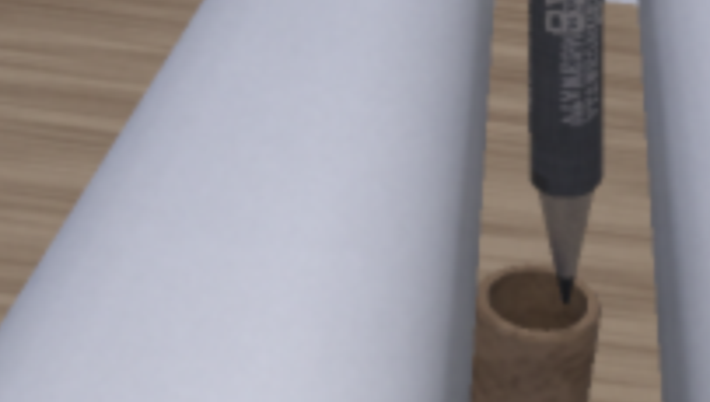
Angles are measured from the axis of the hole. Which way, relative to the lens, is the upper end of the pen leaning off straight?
Toward the lens

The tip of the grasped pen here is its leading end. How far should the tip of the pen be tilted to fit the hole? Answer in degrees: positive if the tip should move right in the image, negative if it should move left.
-6°

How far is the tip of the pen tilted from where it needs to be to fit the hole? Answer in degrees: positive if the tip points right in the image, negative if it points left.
+6°

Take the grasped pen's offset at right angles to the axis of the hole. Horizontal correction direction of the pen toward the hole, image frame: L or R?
L

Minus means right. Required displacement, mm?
2.9 mm

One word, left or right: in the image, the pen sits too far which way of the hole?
right
